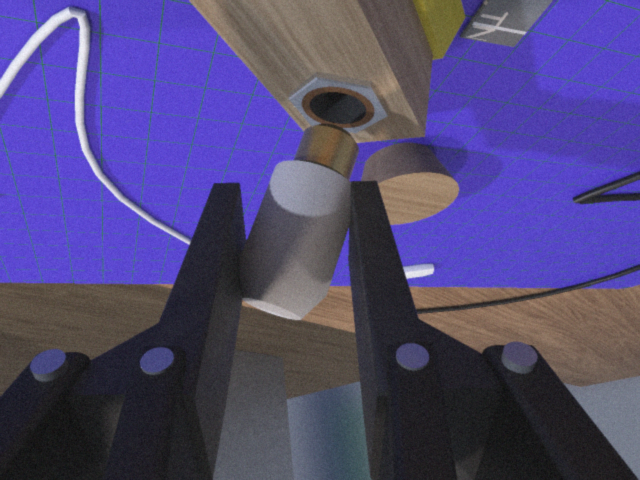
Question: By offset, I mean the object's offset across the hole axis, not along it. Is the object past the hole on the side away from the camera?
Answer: No

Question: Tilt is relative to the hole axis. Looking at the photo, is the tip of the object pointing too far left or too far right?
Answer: It's pointing too far right.
